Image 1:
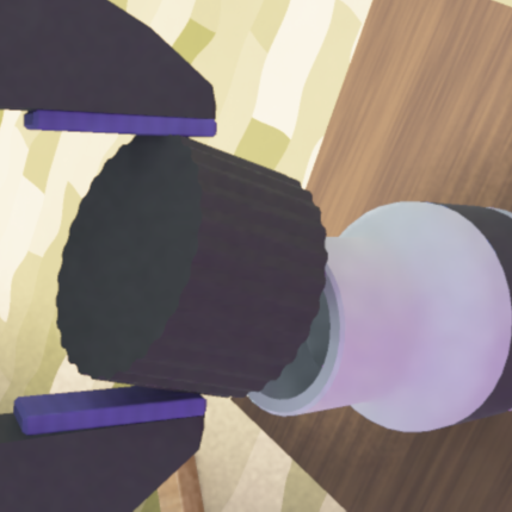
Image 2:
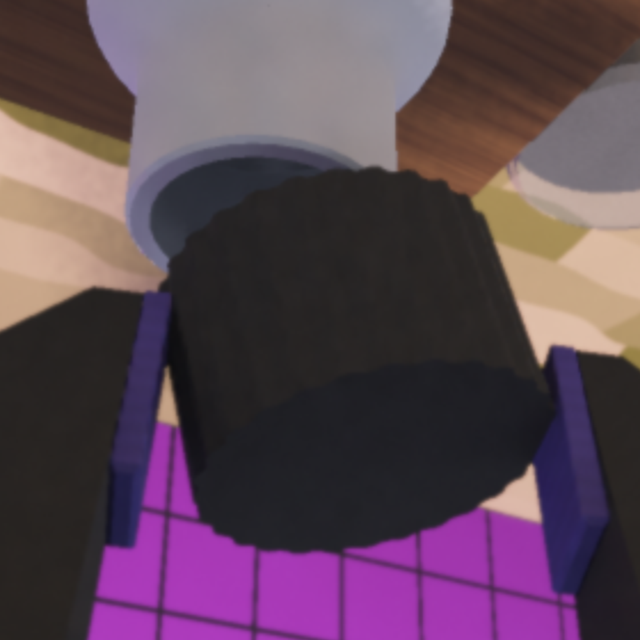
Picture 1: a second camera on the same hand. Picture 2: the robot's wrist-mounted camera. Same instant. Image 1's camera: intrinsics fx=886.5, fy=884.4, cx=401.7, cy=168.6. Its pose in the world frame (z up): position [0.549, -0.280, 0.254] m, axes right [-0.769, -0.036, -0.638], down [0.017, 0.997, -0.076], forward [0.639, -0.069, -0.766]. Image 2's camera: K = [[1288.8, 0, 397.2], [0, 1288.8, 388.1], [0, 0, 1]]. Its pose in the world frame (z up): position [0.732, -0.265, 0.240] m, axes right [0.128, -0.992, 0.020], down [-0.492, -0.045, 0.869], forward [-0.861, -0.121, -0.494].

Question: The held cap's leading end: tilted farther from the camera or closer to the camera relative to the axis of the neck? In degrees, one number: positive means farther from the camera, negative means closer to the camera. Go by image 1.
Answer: -2.2
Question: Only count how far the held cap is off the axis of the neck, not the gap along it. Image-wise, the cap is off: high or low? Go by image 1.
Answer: High
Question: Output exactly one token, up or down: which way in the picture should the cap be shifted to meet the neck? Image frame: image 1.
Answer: down
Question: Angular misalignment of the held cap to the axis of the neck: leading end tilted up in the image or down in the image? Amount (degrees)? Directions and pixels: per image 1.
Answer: 12.9° down
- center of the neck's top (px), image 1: (277, 324)
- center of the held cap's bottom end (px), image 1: (248, 281)
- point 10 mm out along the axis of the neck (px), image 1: (218, 329)
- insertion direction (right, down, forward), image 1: [0.64, 0.08, 0.77]
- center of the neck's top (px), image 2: (262, 229)
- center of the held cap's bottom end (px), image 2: (328, 284)
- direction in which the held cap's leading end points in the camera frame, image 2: [-0.24, -0.83, 0.51]
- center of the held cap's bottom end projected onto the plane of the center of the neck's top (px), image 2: (328, 233)
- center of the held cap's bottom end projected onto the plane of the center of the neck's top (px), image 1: (280, 281)
